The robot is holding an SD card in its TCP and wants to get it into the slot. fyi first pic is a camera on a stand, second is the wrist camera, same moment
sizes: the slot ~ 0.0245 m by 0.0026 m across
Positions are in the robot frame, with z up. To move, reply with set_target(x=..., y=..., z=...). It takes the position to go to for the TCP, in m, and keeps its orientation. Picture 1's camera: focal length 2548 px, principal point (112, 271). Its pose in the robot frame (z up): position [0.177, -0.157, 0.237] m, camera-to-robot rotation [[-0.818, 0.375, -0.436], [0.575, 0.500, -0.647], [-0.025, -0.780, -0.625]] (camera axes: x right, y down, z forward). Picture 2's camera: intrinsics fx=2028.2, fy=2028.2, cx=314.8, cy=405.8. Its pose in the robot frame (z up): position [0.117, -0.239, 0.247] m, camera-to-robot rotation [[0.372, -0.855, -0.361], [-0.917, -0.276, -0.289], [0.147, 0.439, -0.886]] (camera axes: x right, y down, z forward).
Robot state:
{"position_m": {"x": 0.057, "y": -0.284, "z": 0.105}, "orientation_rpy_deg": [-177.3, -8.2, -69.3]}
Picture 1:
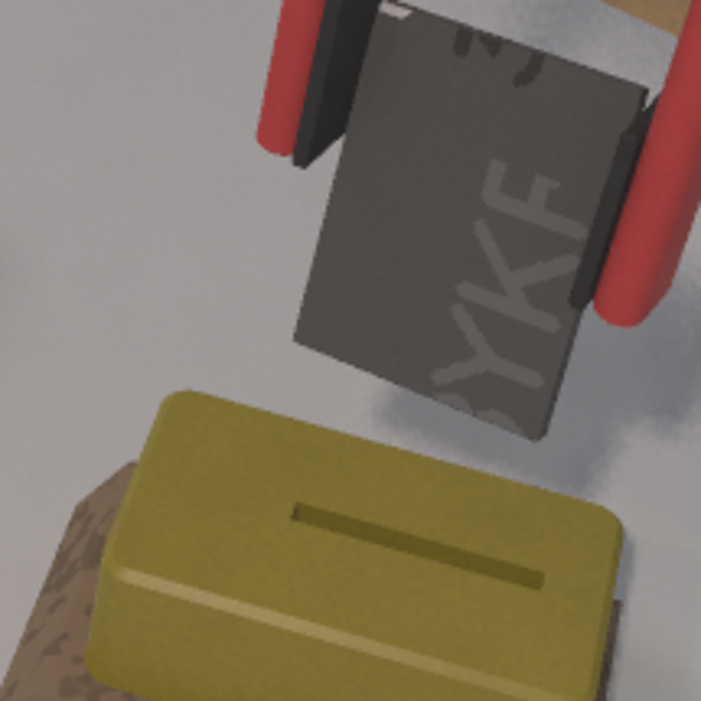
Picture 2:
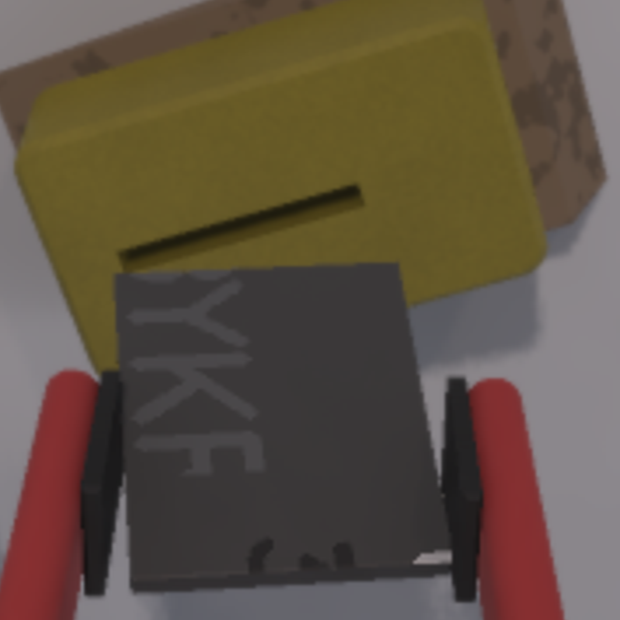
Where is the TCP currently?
{"x": 0.057, "y": -0.284, "z": 0.105}
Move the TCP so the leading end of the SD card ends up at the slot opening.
set_target(x=0.052, y=-0.287, z=0.080)
